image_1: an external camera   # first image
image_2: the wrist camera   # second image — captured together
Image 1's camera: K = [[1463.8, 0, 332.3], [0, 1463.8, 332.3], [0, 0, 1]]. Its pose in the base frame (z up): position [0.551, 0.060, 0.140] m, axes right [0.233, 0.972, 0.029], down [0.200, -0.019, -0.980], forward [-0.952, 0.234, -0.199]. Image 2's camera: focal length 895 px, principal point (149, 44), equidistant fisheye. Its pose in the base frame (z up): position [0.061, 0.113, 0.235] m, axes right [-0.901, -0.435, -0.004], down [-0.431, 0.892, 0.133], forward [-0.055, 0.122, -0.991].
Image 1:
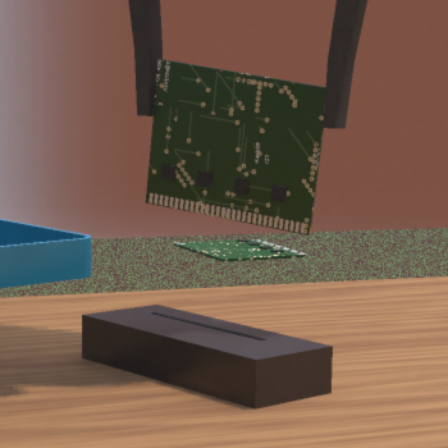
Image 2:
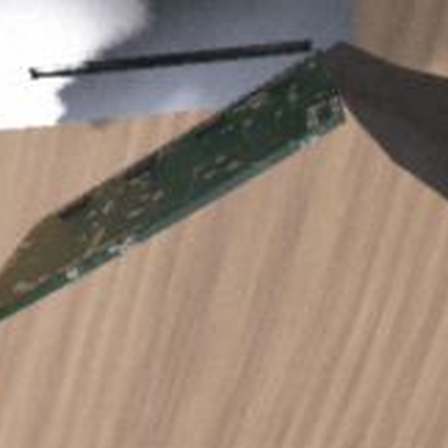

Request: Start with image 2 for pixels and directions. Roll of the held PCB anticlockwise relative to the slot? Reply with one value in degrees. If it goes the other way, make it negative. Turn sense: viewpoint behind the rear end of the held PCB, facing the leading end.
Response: 28
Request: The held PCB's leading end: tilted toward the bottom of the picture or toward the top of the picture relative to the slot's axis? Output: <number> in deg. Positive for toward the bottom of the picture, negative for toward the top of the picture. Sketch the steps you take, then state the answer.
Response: Leading end at (176, 141)
50 mm back along its center line: (133, 237)
If it were straight, that would be at (186, 233)
The difference has a component of 5.0 px toward the bottom of the picture
At about 7.25 px/mm, that's 5.0 / 7.25 = 0.7 mm
Its rear end leans asin(0.7 / 50) = 1° that way, so its leading end points toward the top of the picture
Answer: -1
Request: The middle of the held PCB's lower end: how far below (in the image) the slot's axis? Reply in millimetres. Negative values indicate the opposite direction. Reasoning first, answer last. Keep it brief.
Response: Leading end at (176, 141), slot at (170, 60)
Gap along the axis ≈ 37.6 mm
Pushed straight in, it lands at (172, 101)
Its miss has a component of 40.9 px toward the bottom of the picture
Scale that way ≈ 4.43 px/mm
Offset = 40.9 / 4.43 = 9.2 mm
Answer: 9.2
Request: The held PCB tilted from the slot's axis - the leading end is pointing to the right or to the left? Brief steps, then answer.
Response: Leading end at (176, 141)
50 mm back along its center line: (133, 237)
If it were straight, that would be at (186, 233)
The difference has a component of 52.7 px to the left
At about 7.72 px/mm, that's 52.7 / 7.72 = 6.8 mm
Its rear end leans asin(6.8 / 50) = 8° that way, so its leading end points to the right
Answer: right
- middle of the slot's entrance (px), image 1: (204, 325)
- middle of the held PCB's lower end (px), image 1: (226, 218)
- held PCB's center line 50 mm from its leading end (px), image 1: (241, 78)
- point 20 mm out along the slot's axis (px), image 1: (205, 269)
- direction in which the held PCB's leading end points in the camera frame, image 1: [-0.13, 0.95, 0.29]
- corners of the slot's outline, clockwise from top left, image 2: (32, 68), (307, 41), (308, 51), (33, 78)
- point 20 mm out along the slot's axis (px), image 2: (172, 75)
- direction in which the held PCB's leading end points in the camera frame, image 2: [0.14, -0.15, 0.98]
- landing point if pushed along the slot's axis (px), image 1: (225, 322)
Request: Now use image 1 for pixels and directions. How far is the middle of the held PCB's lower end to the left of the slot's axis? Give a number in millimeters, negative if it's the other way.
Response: -7.4
